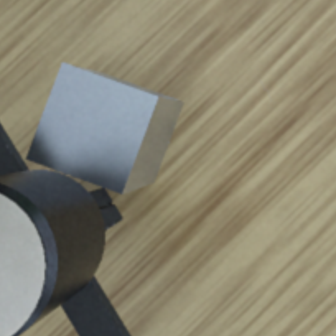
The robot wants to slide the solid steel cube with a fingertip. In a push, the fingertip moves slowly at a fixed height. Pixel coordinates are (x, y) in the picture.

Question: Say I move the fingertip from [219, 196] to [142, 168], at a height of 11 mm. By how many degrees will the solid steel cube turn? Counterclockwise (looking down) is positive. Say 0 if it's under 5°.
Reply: -28

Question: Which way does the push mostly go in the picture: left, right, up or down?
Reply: left
